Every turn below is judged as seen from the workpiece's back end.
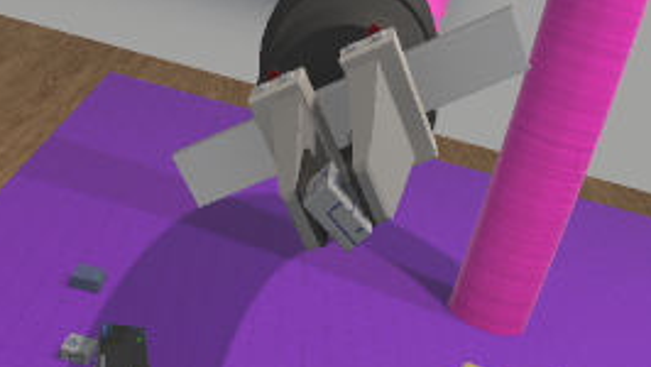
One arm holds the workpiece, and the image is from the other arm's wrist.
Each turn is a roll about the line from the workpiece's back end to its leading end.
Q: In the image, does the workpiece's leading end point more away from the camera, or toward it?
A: Toward
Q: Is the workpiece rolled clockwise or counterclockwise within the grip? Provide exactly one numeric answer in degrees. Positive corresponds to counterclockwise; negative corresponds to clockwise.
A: -18
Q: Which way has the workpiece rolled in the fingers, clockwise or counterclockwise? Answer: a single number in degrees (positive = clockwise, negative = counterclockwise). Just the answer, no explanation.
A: 18
